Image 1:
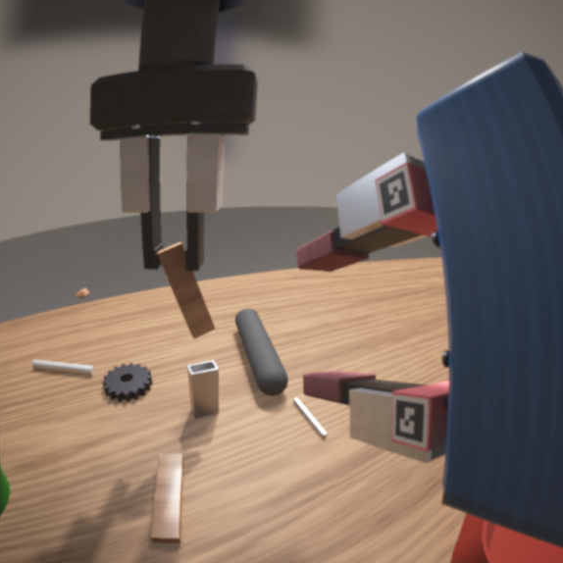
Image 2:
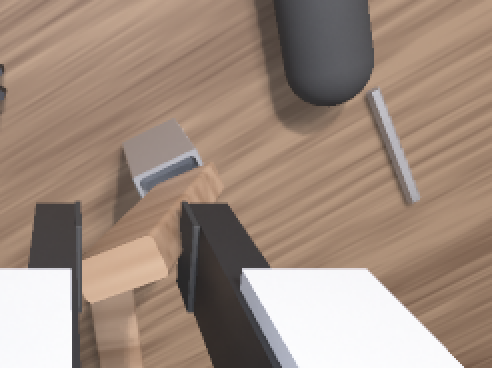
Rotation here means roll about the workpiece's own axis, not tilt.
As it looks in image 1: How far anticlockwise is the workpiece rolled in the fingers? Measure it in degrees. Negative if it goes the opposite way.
27.6

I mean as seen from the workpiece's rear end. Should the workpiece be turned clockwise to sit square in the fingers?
yes
